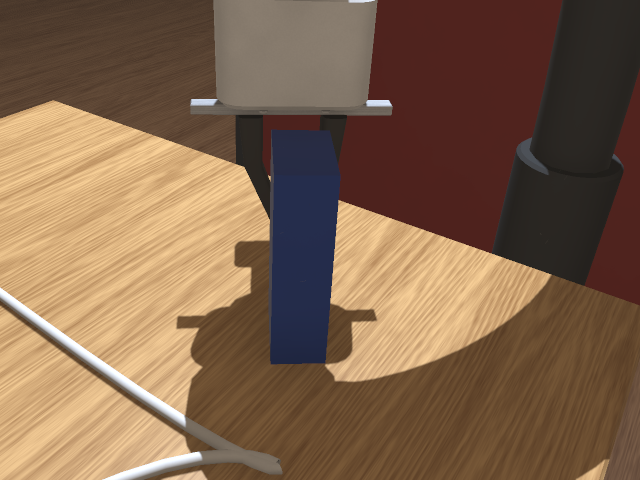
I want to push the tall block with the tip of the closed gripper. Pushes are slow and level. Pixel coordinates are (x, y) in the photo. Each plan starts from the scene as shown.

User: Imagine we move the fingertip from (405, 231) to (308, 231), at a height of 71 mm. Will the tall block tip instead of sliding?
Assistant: Yes.

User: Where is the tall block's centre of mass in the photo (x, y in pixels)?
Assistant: (299, 250)

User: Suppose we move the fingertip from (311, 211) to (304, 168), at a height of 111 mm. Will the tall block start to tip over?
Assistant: Yes
